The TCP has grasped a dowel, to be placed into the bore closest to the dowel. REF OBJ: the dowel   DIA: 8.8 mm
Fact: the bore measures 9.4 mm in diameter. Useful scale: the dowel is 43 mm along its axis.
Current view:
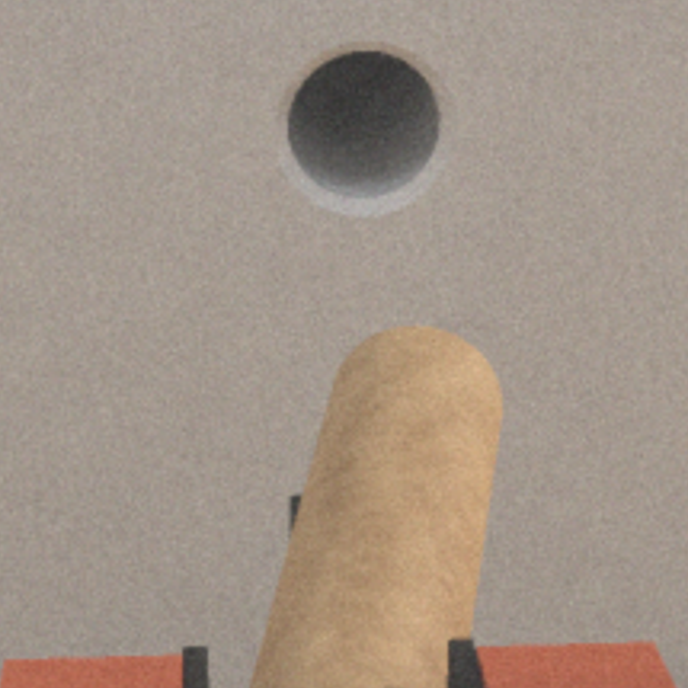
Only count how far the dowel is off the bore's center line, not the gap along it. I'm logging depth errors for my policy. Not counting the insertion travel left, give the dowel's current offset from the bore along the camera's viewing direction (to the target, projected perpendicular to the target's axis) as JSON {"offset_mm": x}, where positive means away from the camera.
{"offset_mm": 3.3}
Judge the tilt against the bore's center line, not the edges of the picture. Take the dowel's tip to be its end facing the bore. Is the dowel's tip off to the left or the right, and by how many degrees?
The right, 9.7°
